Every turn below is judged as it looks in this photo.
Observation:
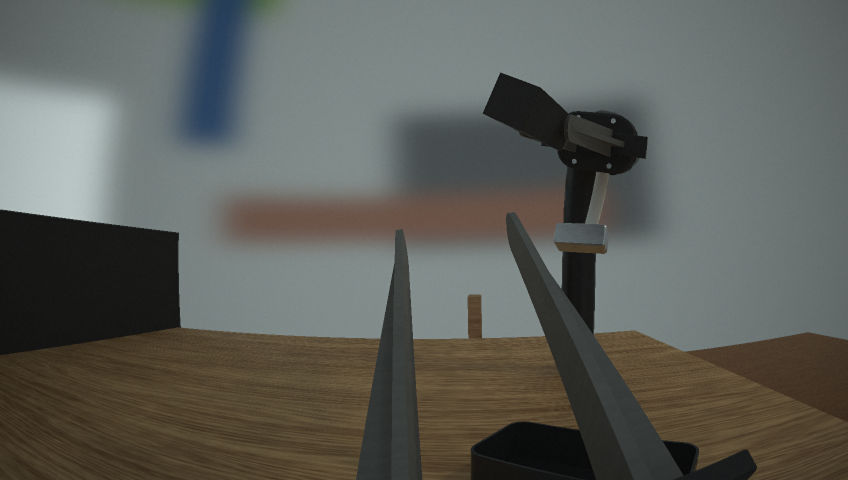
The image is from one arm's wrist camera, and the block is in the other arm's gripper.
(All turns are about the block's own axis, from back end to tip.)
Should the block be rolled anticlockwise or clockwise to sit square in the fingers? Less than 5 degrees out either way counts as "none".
anticlockwise
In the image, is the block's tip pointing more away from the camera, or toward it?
toward
